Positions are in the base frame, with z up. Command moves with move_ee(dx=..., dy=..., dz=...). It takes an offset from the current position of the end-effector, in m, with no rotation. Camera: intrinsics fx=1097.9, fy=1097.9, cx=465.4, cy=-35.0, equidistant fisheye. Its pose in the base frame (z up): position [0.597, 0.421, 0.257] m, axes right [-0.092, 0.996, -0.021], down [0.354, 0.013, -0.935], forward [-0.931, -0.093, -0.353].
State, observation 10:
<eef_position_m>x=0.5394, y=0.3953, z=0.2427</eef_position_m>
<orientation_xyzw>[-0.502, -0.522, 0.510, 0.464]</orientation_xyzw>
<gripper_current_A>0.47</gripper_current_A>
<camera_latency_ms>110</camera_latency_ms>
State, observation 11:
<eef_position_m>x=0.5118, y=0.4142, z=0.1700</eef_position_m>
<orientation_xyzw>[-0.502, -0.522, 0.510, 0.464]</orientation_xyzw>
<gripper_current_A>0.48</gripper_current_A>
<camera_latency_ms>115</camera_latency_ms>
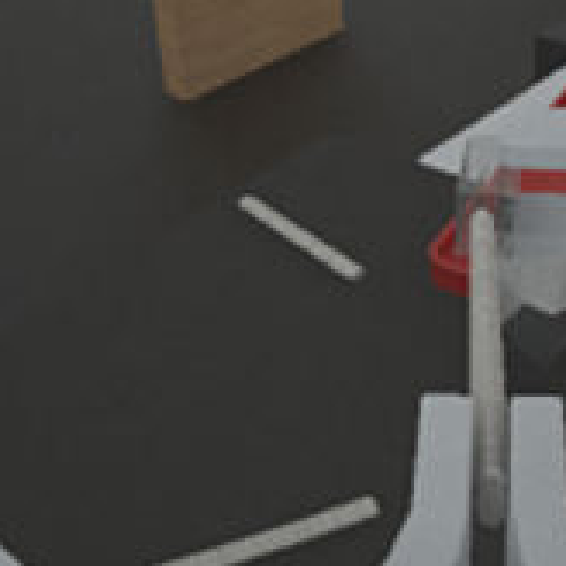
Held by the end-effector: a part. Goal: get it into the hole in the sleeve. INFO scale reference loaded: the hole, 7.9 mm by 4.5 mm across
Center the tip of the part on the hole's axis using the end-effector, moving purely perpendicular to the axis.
move_ee(dx=0.0007, dy=-0.0012, dz=-0.0111)
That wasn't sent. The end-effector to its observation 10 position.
move_ee(dx=0.0276, dy=-0.0189, dz=0.0727)
